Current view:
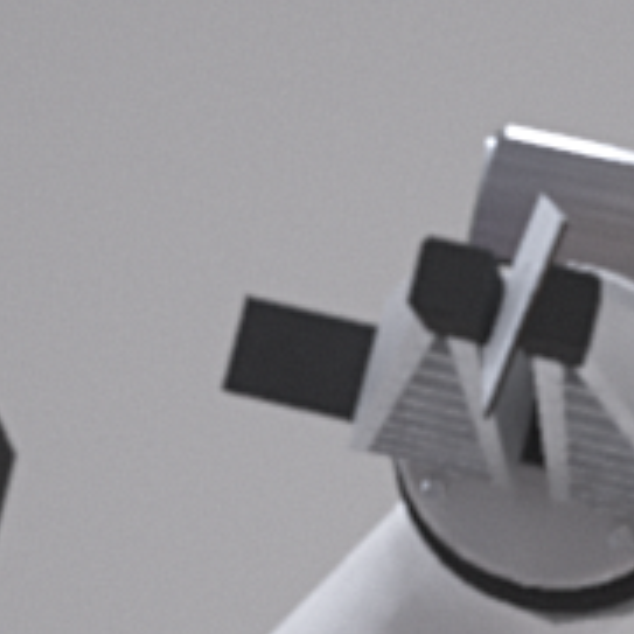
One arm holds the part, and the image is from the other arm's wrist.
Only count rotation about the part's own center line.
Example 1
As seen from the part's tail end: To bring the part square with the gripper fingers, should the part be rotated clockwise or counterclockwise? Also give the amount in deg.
Clockwise, 10°

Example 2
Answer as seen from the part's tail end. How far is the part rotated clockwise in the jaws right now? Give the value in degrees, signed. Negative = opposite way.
-10
